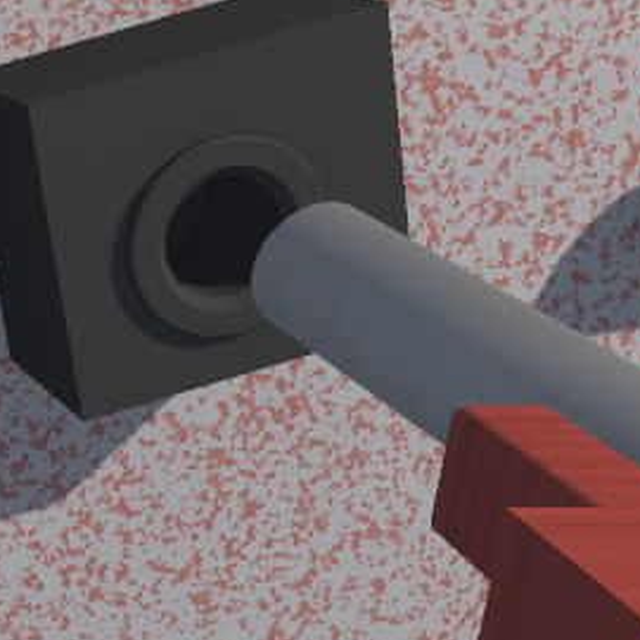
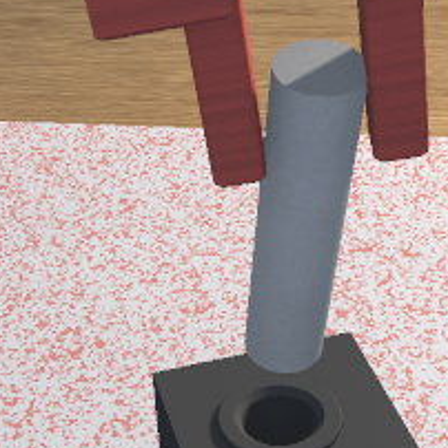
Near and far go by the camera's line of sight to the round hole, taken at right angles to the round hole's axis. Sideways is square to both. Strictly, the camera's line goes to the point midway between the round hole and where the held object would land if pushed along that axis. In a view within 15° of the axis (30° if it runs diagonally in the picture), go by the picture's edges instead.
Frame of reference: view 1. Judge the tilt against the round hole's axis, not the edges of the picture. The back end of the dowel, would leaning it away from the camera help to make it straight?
No
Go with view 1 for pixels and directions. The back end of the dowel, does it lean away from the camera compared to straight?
Yes
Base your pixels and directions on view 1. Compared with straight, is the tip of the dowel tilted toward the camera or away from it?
The tip is tilted 8° toward the camera.
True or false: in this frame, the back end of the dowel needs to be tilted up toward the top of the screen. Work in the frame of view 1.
True
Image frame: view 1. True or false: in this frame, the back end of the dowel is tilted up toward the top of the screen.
False
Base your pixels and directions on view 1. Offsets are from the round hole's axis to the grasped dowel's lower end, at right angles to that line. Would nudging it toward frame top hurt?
Yes
